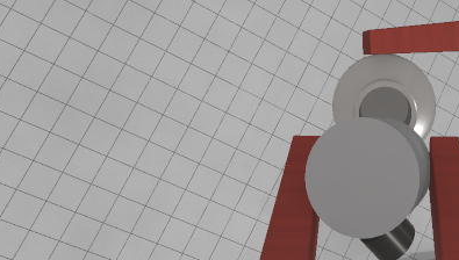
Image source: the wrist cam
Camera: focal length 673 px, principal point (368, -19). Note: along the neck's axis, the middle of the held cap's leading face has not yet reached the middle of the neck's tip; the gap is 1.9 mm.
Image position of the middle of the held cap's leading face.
(383, 167)

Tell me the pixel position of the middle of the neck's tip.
(385, 113)

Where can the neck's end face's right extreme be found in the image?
(417, 113)

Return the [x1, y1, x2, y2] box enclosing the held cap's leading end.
[336, 118, 431, 218]

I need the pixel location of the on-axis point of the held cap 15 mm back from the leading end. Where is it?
(368, 173)

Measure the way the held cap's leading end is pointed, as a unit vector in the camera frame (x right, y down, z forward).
[0.18, 0.20, 0.96]

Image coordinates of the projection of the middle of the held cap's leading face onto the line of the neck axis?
(385, 114)

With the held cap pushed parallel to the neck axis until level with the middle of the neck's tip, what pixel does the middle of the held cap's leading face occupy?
(383, 166)

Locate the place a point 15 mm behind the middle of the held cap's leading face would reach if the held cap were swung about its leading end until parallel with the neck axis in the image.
(384, 182)

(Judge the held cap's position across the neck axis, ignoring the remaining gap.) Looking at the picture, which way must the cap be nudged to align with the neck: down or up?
Up

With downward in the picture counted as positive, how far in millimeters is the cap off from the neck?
+10.0 mm

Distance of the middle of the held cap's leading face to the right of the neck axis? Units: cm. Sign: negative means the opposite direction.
-0.04

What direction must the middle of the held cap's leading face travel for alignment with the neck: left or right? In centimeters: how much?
Right, 0.04 cm

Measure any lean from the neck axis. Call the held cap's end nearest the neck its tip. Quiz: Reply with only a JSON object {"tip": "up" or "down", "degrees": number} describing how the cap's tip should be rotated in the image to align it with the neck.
{"tip": "up", "degrees": 5}

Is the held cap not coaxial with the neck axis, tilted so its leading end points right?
Yes

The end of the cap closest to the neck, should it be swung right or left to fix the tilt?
It should be swung left.
